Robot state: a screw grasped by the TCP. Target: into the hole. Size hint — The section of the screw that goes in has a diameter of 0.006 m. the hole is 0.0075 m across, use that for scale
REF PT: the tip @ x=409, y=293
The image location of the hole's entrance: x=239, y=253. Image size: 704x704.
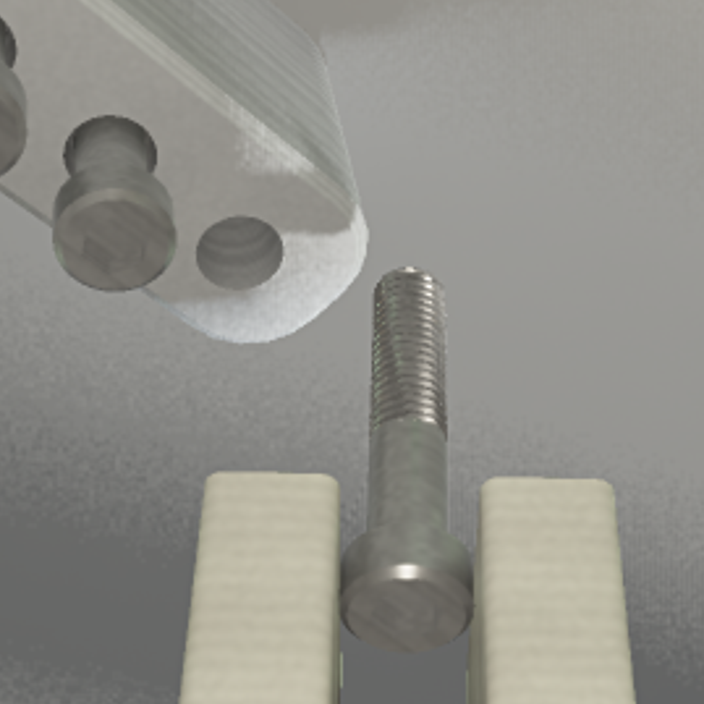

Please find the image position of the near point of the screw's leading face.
x=404, y=266

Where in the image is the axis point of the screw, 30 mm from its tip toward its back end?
x=406, y=576

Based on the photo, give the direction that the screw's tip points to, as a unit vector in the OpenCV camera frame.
[0.00, -0.71, 0.71]

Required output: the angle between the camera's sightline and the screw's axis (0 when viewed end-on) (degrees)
41°

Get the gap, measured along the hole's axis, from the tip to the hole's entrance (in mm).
10.5 mm

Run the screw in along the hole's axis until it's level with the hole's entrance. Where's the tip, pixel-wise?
x=390, y=223

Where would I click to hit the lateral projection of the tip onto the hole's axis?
x=250, y=324

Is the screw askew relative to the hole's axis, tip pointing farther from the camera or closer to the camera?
Closer
